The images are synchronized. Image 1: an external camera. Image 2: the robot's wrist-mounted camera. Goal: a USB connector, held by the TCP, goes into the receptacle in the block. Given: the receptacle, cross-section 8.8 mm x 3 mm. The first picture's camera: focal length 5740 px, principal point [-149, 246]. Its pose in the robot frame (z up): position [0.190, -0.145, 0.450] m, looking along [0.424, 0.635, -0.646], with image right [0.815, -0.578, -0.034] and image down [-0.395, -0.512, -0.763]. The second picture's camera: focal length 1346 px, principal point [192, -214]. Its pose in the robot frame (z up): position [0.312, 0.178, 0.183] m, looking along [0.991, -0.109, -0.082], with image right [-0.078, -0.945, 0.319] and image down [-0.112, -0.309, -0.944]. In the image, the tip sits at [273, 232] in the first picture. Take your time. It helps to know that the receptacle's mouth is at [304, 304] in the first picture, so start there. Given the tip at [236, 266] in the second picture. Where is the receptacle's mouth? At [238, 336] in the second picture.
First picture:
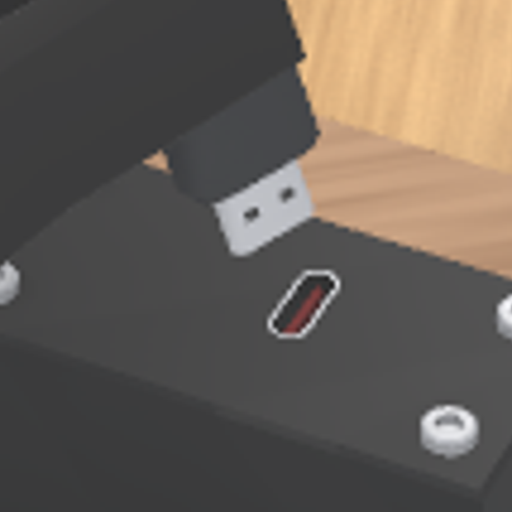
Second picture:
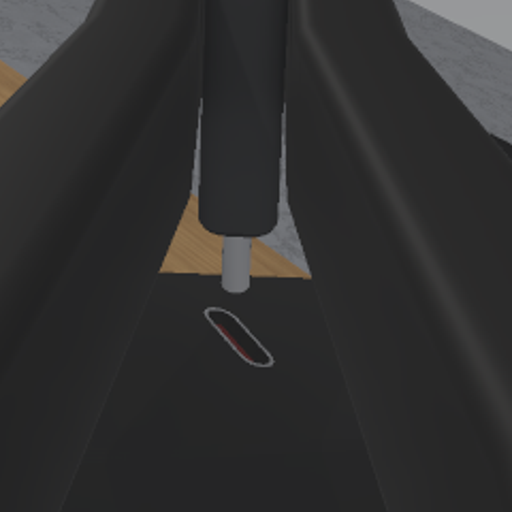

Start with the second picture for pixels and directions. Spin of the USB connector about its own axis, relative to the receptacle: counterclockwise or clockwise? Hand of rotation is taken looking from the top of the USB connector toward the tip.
Clockwise

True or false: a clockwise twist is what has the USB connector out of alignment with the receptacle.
True

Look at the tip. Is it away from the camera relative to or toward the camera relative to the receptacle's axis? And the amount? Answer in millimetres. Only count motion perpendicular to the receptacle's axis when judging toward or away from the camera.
Toward, 2.0 mm

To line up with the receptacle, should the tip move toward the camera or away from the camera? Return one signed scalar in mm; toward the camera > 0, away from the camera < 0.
-2.0

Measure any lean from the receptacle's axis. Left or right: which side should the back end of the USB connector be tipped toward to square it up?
Right

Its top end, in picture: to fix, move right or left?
right

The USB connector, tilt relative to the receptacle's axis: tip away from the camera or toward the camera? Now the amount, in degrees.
Away, 13.2°

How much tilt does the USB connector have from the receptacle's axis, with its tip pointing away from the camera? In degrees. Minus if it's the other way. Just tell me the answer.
13.2

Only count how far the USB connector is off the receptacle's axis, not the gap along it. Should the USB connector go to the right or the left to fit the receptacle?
It should go to the right.

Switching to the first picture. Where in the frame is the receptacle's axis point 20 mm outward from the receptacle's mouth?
[308, 122]

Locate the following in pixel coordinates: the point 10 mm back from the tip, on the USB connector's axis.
[239, 134]

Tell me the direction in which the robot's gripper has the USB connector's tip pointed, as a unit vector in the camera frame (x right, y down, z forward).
[0.33, 0.82, 0.48]

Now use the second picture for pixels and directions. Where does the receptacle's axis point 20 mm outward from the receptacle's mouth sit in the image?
[308, 137]

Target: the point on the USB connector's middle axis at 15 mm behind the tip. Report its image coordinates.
[241, 117]

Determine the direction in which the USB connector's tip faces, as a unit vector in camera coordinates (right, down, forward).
[-0.03, 0.97, 0.25]

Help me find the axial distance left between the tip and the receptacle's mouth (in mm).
6.9 mm

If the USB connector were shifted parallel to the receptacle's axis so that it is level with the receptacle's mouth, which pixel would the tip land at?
[211, 336]

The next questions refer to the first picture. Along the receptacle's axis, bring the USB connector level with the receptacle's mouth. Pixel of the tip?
[272, 293]
